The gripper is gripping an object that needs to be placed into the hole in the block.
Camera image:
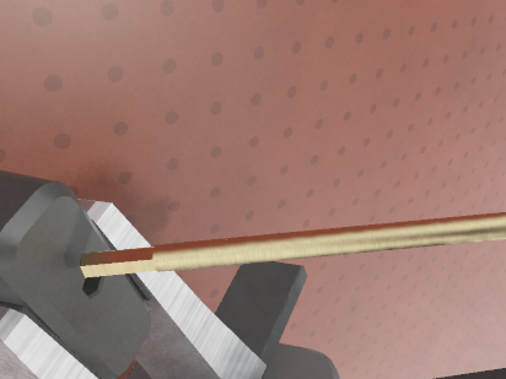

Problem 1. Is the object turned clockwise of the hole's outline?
Yes.
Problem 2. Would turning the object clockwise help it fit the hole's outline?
No.
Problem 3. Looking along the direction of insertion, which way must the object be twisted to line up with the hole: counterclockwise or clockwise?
counterclockwise
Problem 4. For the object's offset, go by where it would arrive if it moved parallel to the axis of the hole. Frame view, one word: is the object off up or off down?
up
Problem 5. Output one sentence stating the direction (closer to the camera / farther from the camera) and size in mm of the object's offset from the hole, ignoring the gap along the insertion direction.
The object is 5.7 mm closer to the camera.
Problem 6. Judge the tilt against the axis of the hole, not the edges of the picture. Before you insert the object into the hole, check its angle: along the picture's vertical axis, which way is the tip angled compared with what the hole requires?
Down
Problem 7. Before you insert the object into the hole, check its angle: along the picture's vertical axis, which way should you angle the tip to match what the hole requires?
Up
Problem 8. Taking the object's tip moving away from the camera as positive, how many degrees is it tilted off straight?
-9°
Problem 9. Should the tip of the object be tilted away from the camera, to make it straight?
Yes
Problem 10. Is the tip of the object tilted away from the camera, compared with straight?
No
